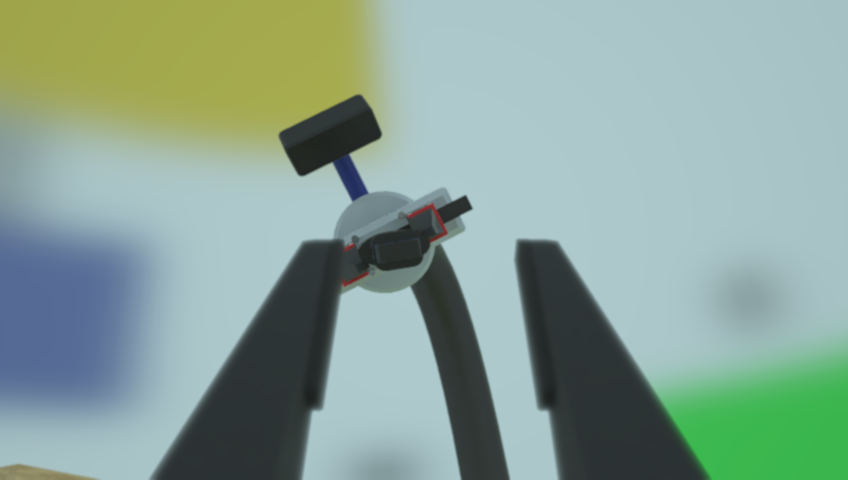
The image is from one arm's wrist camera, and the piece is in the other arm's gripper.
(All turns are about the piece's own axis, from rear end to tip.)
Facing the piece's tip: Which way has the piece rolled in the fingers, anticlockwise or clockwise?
Clockwise
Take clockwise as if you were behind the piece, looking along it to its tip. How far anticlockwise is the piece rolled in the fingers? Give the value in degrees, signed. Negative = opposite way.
18
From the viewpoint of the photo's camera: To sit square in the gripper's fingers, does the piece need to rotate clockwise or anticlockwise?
Anticlockwise
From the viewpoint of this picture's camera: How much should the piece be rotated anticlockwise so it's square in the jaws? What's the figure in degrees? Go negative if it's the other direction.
18
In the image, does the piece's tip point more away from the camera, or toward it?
Toward
